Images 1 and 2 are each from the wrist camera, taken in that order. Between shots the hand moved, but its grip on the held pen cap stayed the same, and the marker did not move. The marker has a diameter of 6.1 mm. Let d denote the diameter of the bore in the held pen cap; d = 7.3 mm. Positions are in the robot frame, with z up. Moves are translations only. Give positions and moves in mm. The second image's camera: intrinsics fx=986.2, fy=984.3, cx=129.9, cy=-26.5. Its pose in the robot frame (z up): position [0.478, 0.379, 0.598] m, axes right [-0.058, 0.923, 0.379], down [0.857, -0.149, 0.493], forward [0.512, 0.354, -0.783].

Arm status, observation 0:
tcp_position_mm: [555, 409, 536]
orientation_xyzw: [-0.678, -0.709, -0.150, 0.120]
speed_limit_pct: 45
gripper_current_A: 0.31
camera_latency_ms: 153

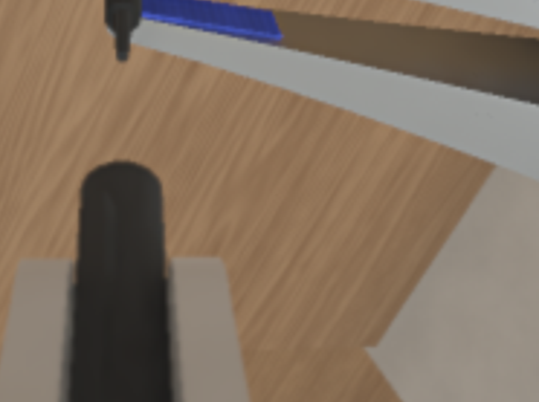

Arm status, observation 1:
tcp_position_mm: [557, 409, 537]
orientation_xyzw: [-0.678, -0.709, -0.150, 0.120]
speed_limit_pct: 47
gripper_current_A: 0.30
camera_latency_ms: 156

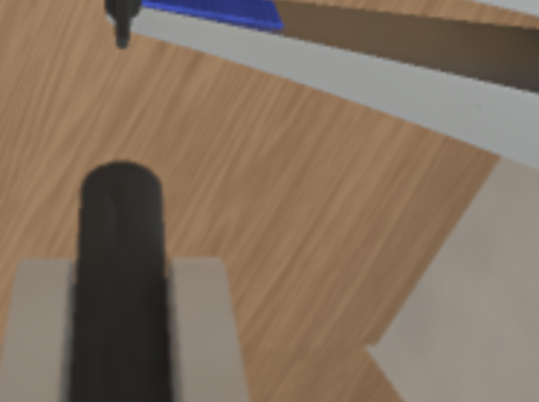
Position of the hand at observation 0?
[555, 409, 536]

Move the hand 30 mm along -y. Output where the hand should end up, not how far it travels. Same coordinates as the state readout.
[557, 379, 537]
